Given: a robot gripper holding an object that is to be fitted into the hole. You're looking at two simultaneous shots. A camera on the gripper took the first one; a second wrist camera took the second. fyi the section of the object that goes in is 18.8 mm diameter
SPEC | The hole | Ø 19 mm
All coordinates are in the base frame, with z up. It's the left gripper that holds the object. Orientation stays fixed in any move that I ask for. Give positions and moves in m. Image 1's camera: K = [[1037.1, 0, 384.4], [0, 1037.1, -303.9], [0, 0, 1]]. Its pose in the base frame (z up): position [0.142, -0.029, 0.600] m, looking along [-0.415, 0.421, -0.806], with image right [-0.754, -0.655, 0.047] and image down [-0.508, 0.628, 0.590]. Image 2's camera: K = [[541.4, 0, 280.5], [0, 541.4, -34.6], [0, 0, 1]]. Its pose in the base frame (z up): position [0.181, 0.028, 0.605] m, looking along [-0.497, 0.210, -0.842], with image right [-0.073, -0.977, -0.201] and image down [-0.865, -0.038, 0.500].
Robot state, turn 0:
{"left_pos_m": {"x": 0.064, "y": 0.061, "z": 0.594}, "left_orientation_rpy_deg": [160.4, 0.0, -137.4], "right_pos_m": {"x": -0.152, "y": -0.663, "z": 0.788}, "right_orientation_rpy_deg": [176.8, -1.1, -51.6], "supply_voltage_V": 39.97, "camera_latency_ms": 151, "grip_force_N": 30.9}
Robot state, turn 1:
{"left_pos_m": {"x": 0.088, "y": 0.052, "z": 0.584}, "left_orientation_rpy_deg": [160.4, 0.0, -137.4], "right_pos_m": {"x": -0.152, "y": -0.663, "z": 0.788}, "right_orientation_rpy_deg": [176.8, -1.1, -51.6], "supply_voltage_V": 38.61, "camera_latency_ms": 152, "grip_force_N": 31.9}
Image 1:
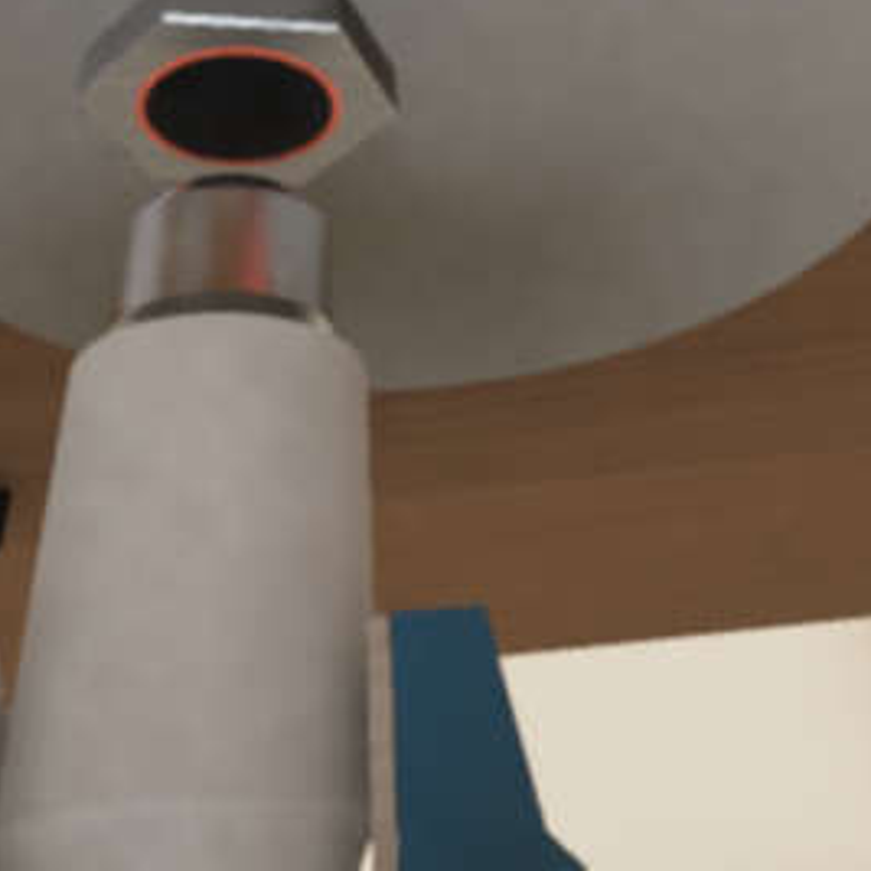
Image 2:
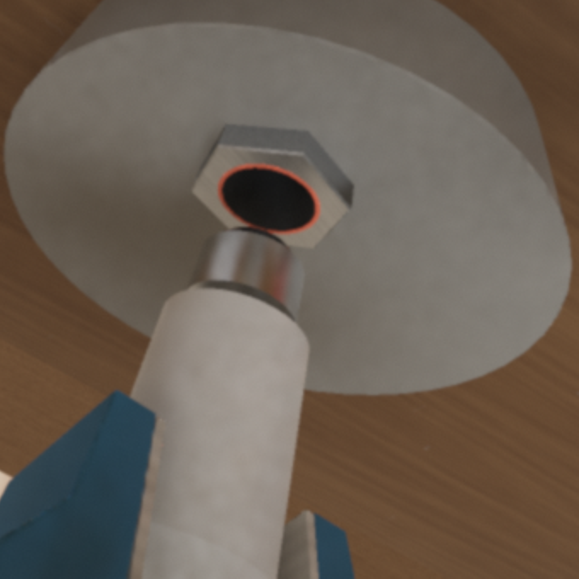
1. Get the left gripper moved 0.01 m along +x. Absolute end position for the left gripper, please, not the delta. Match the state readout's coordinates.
{"x": 0.098, "y": 0.052, "z": 0.584}
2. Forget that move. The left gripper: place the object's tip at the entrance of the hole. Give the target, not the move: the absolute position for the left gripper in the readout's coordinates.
{"x": 0.088, "y": 0.052, "z": 0.574}
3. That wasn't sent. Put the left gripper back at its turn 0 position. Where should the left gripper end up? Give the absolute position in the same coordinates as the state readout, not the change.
{"x": 0.064, "y": 0.061, "z": 0.594}
